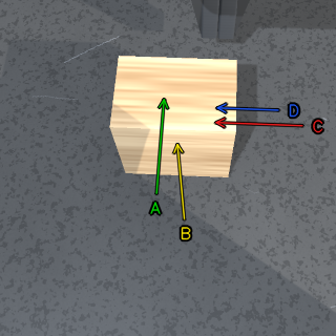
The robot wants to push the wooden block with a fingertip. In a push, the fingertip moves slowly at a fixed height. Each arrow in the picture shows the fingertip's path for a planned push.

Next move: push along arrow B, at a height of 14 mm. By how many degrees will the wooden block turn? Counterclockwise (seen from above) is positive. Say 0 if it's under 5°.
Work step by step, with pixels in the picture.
The push goes from (184, 219) to (177, 144).
In the picture, it goes mostly up.
The center of mass is at (177, 120). Projected to the push's height, it's at (177, 128).
The push's line passes through the center of mass.
Pushing up, through the center of mass, slides it with almost no turn.
Answer: 0
